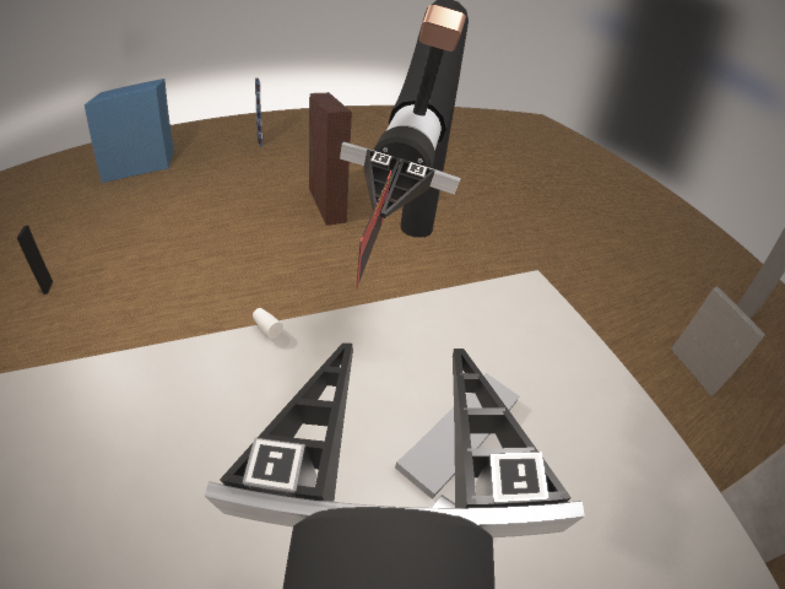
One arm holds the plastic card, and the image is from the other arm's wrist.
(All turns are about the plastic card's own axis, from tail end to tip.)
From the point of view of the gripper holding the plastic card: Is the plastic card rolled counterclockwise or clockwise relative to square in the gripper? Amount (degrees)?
4° clockwise
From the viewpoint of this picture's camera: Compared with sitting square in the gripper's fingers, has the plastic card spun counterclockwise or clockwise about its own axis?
counterclockwise
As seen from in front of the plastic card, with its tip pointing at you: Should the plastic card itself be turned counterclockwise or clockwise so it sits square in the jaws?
clockwise
